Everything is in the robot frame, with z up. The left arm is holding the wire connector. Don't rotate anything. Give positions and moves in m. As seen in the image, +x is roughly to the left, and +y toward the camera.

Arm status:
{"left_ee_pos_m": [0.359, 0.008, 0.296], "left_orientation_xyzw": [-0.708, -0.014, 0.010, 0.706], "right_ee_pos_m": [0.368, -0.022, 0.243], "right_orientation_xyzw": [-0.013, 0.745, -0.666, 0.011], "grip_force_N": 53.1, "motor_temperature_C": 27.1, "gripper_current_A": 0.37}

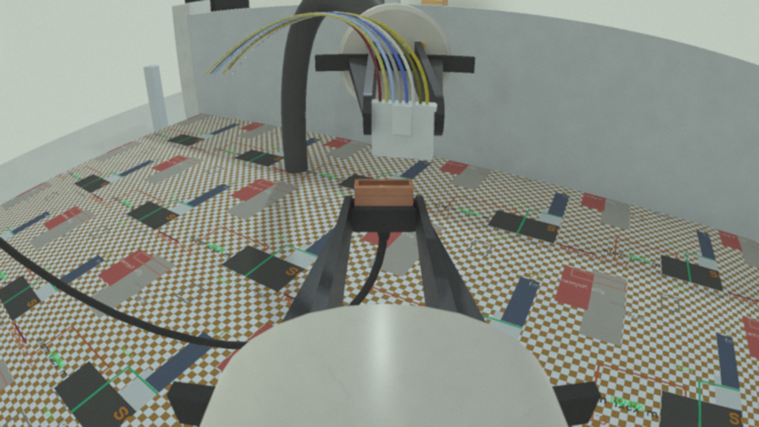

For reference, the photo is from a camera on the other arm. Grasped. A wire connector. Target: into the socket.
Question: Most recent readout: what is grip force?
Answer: 53.1 N

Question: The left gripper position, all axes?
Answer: [0.359, 0.008, 0.296]

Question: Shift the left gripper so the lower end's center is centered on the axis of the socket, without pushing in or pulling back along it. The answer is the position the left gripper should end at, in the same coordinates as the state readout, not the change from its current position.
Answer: [0.367, -0.014, 0.296]

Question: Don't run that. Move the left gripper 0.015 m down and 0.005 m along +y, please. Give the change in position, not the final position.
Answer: [0.000, 0.005, -0.015]
